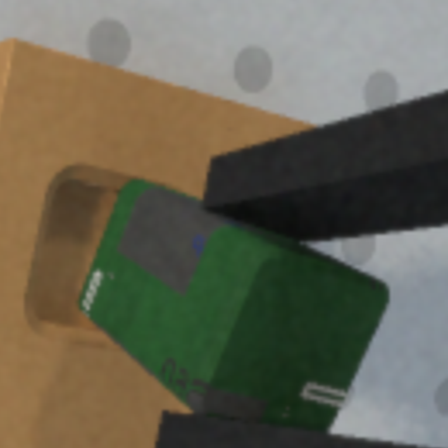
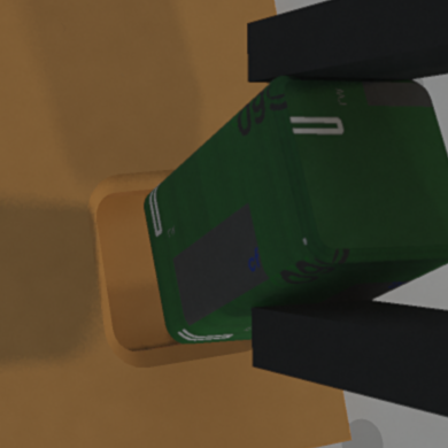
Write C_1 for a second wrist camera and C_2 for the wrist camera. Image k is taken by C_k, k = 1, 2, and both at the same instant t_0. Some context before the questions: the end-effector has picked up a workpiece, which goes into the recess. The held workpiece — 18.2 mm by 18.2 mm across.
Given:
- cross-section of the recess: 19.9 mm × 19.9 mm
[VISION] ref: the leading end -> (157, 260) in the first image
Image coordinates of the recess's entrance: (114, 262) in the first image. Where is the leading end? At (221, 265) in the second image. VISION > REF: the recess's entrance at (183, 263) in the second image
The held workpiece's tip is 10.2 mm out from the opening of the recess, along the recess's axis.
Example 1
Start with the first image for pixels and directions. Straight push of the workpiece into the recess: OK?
No. Swing the workpiece's rear end 11.9° toward the top of the picture, pivoting on its leading end. Roll it 4.2° anticlockwise, as seen from its rear end. Shift the workpiece 1.3 mm toward the bottom of the picture and 0.6 mm nearer to the camera. Then push it straight in.
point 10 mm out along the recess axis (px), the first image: (150, 269)
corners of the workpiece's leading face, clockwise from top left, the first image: (126, 182), (233, 217), (185, 333), (79, 304)
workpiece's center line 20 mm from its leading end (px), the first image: (240, 314)
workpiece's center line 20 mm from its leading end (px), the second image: (314, 203)
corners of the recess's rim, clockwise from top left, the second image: (99, 191), (238, 179), (263, 332), (123, 354)
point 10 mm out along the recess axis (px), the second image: (223, 254)
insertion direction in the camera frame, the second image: [-0.36, 0.18, 0.92]
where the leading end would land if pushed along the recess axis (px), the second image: (180, 274)
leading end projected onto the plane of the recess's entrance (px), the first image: (119, 253)
